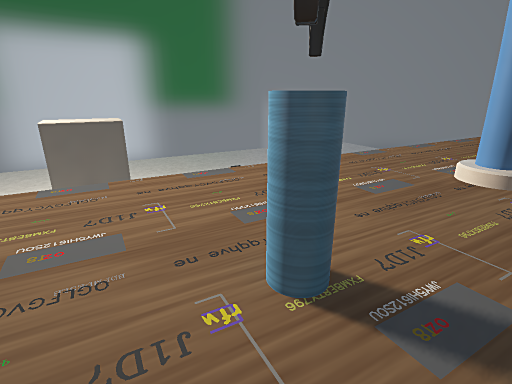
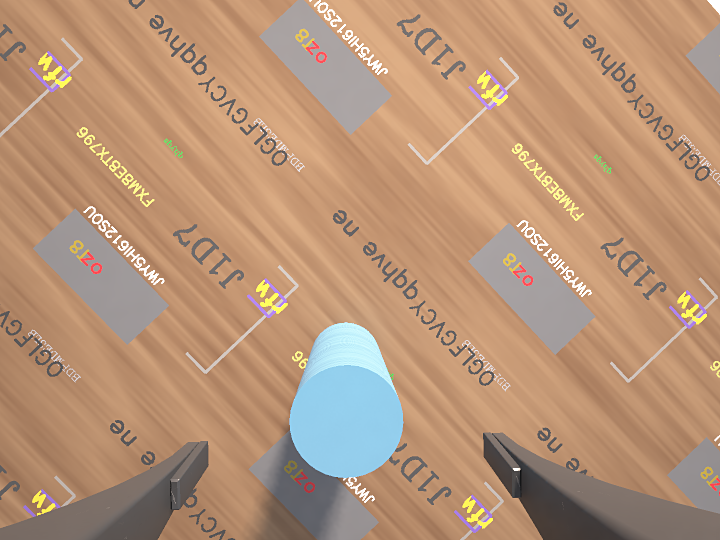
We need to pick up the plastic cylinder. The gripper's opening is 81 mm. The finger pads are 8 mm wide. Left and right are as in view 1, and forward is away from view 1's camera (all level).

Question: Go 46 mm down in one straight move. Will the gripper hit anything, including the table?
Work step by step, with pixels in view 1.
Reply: Path of the gripper's tip: [311, 44] to [306, 142]
Height above the table: 130 mm to 83 mm
Nothing is in the way.
Answer: No
